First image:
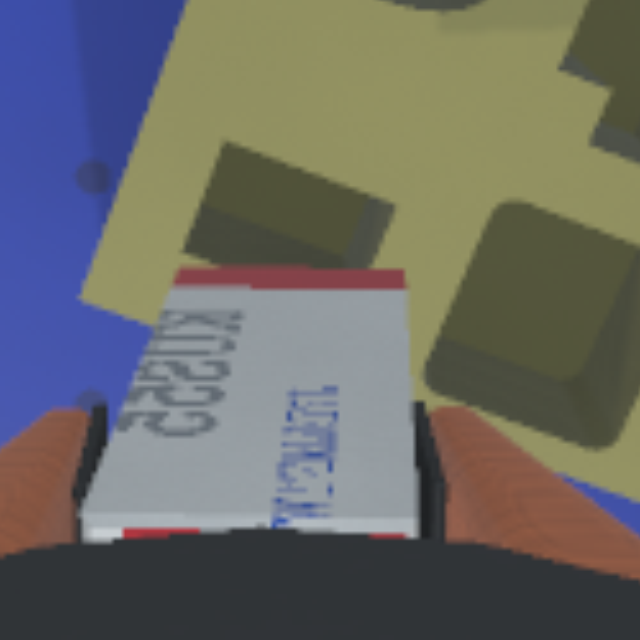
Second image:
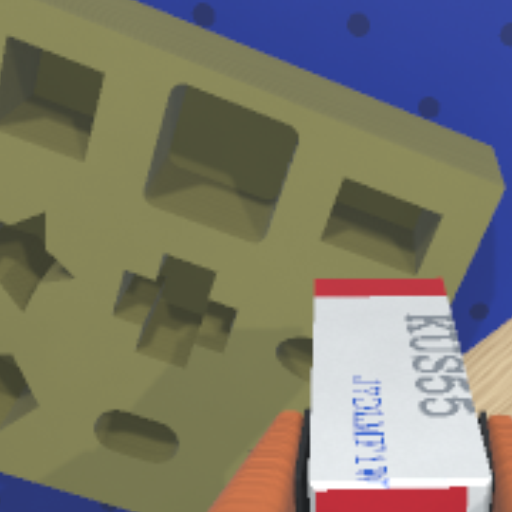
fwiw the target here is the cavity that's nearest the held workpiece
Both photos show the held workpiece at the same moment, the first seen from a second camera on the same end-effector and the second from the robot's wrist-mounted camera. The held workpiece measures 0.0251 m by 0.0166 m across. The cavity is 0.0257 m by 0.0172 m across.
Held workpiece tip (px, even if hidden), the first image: (292, 335)
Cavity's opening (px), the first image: (289, 228)
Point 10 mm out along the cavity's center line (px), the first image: (289, 247)
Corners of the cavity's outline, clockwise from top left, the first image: (224, 139), (397, 205), (351, 315), (181, 252)
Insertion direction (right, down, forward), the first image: [-0.01, -0.34, 0.94]
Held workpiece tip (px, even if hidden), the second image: (378, 315)
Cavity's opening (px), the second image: (381, 228)
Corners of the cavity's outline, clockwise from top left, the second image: (343, 176), (443, 215), (416, 276), (319, 240)
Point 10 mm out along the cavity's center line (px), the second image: (380, 243)
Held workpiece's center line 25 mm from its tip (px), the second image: (384, 375)
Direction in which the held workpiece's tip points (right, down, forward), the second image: [-0.06, -0.53, 0.85]
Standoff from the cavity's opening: 49.4 mm
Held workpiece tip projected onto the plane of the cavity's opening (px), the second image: (380, 227)
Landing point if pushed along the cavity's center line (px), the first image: (290, 229)
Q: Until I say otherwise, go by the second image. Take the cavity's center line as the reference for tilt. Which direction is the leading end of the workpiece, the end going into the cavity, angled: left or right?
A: left
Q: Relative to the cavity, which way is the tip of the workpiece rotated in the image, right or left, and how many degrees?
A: Left, 3 degrees
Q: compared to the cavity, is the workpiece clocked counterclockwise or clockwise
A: counterclockwise
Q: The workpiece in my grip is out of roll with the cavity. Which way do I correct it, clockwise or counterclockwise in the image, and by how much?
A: Clockwise, by 21°.
